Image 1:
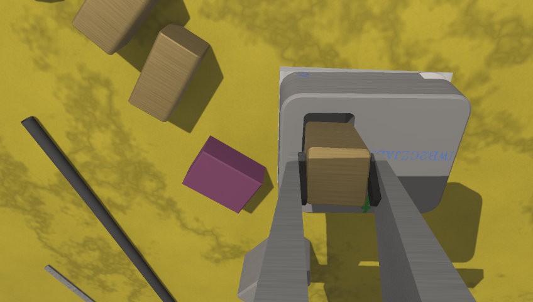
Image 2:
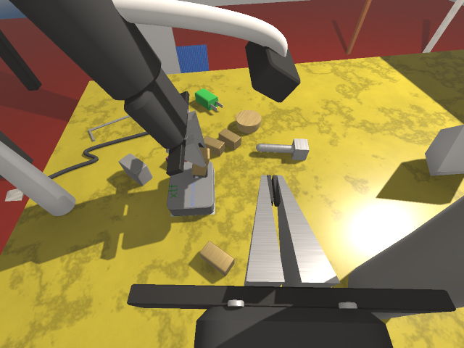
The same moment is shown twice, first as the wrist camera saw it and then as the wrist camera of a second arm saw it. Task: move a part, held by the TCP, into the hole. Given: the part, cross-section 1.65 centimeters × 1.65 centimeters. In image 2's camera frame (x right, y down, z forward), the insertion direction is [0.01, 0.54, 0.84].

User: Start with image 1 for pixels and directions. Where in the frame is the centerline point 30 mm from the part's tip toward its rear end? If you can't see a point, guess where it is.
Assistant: [336, 174]

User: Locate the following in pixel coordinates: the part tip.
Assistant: [328, 144]

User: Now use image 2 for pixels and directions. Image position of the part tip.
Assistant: [198, 170]

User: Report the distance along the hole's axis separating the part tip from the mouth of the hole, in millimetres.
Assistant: 4 mm

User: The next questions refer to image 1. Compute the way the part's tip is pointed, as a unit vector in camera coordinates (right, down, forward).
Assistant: [0.08, -0.29, 0.95]

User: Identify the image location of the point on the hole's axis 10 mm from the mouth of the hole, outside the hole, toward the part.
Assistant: [331, 150]

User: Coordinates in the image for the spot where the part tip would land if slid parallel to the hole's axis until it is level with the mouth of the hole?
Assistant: [326, 139]

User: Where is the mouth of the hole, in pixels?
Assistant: [327, 135]

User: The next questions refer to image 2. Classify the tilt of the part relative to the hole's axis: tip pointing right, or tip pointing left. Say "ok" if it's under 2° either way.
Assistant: left

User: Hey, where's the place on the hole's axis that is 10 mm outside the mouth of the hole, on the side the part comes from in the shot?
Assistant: [199, 167]

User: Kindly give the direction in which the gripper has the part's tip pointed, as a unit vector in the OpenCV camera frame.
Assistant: [-0.26, 0.59, 0.76]

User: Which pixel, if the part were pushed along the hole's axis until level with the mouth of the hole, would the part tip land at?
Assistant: [199, 171]

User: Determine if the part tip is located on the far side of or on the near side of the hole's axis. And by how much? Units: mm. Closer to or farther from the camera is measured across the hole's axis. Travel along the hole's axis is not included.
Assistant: 0 mm

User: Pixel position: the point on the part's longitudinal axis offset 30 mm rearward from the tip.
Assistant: [202, 153]

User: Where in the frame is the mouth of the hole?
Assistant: [200, 171]
